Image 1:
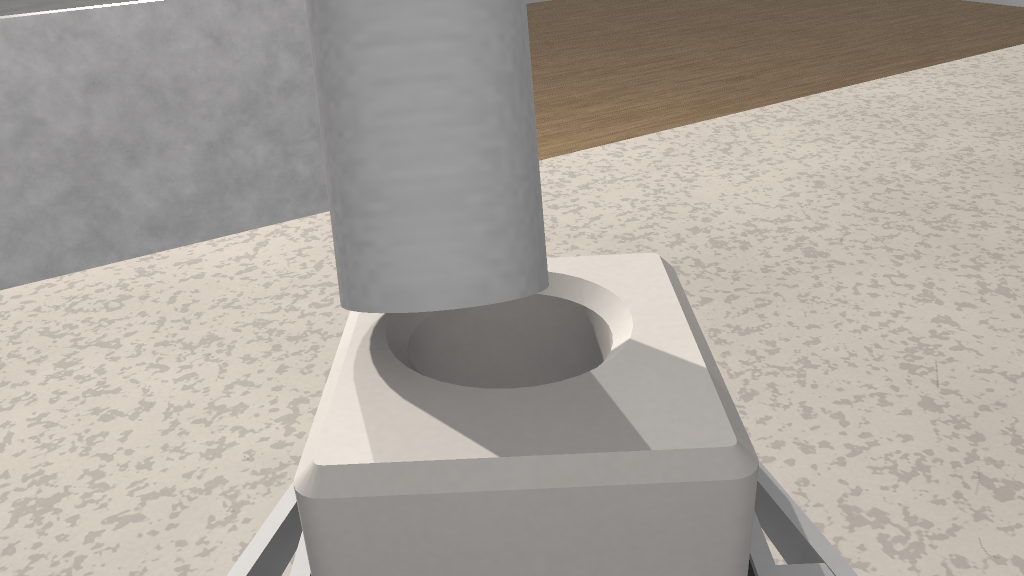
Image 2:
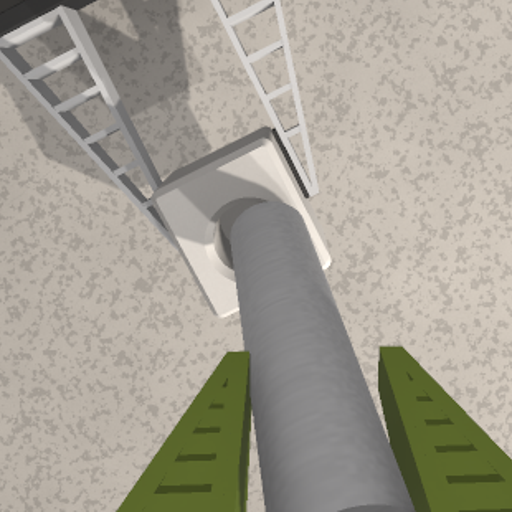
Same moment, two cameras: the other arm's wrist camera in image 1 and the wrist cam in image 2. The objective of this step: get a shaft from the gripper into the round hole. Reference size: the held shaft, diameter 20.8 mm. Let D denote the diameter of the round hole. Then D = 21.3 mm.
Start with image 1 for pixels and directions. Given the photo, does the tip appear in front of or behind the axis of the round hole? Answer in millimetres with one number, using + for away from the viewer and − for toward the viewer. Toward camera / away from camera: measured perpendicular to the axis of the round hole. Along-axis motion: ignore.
-0.3
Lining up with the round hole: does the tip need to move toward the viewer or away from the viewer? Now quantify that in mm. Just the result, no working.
0.3 mm away
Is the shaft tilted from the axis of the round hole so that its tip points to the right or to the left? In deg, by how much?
1.3° right
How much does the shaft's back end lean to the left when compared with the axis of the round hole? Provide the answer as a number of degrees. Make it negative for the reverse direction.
+1.3
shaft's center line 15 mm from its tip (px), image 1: (430, 142)
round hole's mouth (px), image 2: (250, 241)
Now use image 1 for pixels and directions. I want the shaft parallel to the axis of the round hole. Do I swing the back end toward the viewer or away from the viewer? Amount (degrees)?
17.9° toward
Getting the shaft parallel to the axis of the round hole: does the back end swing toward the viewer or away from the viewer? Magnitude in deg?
17.9° toward
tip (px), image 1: (445, 293)
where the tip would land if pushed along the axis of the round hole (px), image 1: (448, 327)
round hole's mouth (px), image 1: (509, 321)
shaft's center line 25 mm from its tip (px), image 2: (285, 301)
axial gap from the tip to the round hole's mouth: 3.9 mm
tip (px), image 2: (268, 234)
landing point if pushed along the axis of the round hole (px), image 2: (269, 229)
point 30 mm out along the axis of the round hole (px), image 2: (241, 293)
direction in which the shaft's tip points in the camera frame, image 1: [0.09, 0.99, 0.14]
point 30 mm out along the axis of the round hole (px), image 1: (493, 20)
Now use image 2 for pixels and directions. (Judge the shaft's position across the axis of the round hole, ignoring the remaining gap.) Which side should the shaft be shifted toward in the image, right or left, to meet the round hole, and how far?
Left, 4.8 mm
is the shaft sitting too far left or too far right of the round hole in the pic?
too far right
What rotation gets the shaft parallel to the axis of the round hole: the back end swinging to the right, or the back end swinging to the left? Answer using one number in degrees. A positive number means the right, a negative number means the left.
-11.6
